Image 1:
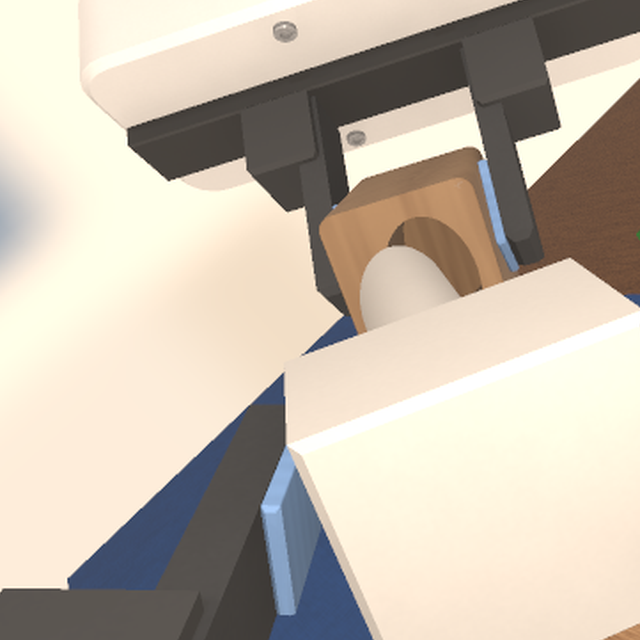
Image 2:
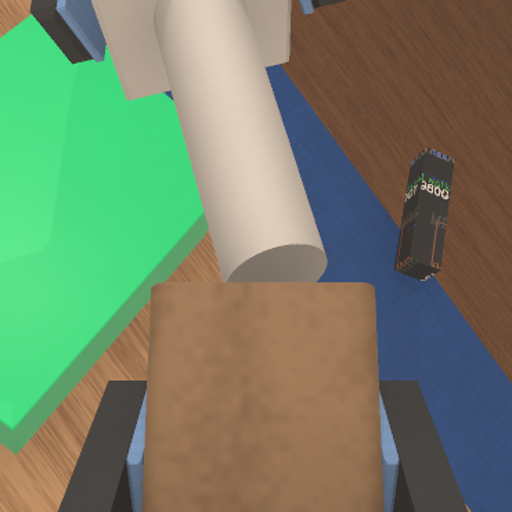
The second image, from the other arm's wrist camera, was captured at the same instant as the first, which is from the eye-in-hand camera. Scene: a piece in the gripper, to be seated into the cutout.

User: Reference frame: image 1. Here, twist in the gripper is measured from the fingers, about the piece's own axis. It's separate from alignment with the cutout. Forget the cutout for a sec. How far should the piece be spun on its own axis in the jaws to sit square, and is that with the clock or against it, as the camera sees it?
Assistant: 17 degrees with the clock
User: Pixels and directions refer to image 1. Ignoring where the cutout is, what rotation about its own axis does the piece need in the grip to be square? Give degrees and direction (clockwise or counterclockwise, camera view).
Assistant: 17° clockwise
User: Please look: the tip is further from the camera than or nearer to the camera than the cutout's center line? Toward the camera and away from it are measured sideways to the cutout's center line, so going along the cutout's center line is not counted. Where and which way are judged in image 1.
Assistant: further
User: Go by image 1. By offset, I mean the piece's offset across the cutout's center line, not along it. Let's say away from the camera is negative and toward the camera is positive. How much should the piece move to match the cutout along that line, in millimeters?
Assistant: +4.6 mm
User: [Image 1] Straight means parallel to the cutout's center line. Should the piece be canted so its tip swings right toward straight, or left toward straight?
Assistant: Right
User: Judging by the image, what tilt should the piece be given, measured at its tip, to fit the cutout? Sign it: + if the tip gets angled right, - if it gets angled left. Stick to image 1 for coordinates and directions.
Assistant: 14°
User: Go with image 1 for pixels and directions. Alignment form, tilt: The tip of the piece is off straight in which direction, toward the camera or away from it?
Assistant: The tip is off straight by 7° away from the camera.
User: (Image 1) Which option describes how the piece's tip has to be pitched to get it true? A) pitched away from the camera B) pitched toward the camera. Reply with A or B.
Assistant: B
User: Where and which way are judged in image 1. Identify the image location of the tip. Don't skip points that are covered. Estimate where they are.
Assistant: (410,311)
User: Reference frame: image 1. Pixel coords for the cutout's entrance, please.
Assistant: (434,281)
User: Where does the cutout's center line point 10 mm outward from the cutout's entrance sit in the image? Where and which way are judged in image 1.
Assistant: (429,298)
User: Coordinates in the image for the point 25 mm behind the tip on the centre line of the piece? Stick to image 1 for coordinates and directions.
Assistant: (434,358)
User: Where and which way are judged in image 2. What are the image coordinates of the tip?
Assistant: (276,278)
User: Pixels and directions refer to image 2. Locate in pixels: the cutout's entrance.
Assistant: (246,315)
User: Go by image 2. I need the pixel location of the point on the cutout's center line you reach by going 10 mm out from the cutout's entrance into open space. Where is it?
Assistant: (247,254)
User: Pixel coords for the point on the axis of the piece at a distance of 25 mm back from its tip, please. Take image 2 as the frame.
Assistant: (237,147)
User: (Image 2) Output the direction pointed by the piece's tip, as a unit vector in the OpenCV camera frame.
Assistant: [0.26, 0.93, -0.27]
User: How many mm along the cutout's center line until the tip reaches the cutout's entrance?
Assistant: 6.8 mm
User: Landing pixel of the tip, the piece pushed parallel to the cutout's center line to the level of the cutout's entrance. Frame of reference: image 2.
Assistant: (276,319)
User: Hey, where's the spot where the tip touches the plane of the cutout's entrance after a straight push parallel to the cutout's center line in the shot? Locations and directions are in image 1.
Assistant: (414,299)
